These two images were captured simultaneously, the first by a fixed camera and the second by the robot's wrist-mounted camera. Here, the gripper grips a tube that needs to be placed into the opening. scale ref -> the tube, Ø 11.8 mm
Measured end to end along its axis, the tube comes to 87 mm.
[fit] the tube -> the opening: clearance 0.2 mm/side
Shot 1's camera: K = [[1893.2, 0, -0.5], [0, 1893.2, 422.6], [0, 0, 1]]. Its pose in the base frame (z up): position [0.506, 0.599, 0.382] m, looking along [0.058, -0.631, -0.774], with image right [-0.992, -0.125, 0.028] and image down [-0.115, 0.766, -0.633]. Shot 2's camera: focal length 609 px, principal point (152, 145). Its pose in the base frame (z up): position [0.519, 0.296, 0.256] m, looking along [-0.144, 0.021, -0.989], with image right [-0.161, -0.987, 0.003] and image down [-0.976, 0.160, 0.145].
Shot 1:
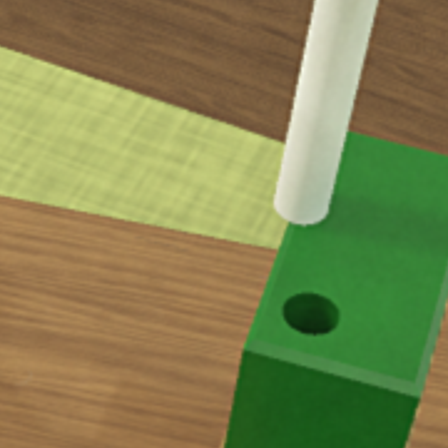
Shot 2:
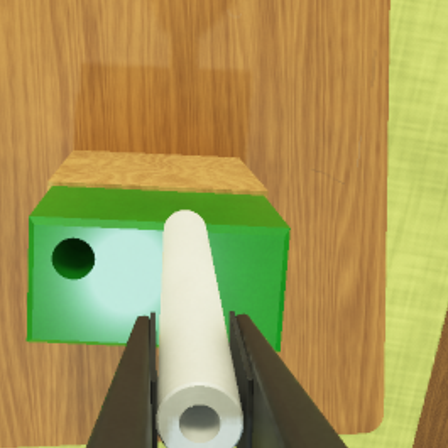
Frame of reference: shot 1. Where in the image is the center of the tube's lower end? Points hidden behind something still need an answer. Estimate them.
(301, 204)

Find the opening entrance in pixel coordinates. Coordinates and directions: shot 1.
(311, 313)

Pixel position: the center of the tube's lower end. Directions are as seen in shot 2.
(184, 231)

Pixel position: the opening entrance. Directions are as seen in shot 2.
(73, 258)

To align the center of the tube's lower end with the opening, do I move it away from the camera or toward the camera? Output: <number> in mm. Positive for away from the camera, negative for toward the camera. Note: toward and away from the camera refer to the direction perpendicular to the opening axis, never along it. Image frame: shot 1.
-31.1

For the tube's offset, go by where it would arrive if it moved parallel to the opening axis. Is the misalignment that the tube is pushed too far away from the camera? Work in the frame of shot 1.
Yes

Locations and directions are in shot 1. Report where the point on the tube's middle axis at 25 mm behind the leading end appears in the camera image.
(319, 120)

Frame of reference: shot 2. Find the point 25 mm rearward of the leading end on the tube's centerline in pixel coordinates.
(187, 262)

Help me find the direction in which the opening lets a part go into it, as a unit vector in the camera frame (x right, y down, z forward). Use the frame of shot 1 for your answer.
[-0.03, 0.63, 0.77]

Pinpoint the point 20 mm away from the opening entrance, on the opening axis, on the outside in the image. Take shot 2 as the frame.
(63, 285)

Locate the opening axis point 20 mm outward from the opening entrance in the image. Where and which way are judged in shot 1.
(326, 245)

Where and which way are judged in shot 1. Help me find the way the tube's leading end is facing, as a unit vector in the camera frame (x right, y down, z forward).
[-0.03, 0.61, 0.80]

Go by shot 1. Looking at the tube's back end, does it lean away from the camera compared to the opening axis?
no

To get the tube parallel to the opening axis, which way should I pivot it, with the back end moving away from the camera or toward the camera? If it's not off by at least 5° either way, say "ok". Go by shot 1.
ok

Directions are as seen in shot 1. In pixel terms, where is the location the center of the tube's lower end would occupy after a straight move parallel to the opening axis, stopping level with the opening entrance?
(300, 206)

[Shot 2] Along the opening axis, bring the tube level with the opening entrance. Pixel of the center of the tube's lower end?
(184, 230)

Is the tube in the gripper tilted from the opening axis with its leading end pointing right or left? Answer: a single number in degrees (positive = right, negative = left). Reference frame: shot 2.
2

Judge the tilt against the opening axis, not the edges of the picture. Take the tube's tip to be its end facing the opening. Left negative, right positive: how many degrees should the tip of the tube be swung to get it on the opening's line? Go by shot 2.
-2°
